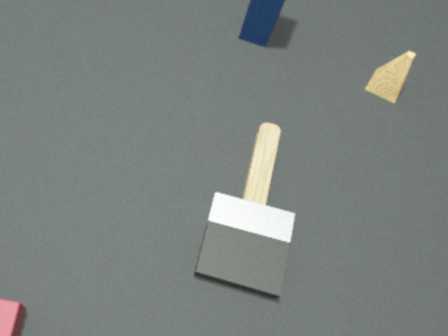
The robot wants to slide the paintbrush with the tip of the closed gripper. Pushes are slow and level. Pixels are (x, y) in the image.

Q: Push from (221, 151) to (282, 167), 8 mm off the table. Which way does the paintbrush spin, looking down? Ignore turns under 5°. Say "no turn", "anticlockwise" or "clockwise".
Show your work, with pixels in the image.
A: In the image, it goes mostly right.
The center of mass is at (250, 218).
The push's line passes above the center of mass.
Pushing right, above the center of mass, turns it clockwise.
Answer: clockwise
